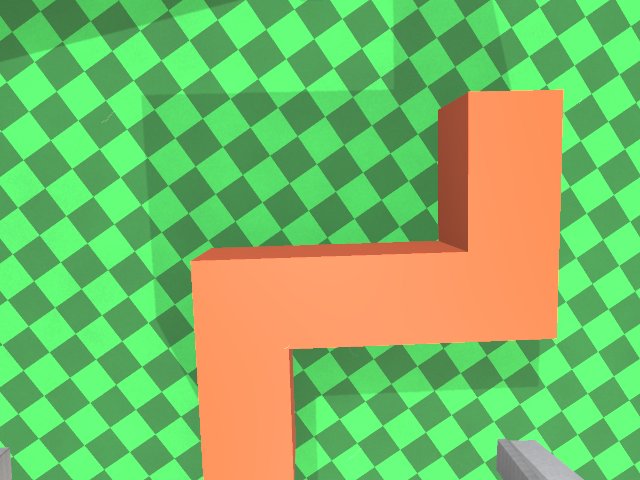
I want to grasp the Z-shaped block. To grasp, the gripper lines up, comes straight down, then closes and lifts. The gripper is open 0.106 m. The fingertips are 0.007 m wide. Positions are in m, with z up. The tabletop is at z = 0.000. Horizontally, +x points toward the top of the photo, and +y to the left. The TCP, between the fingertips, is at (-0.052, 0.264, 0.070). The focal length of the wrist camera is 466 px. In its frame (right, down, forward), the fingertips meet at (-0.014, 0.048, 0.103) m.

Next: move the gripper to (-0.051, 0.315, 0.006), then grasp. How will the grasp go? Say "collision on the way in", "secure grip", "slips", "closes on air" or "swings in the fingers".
collision on the way in
